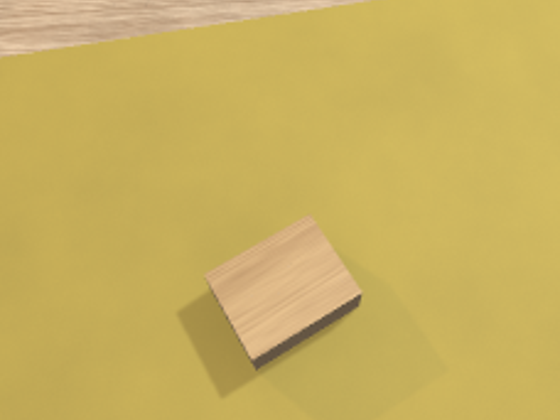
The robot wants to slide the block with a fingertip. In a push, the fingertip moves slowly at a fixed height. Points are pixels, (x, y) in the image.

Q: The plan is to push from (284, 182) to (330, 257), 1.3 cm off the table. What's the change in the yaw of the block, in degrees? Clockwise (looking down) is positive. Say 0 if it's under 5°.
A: 30
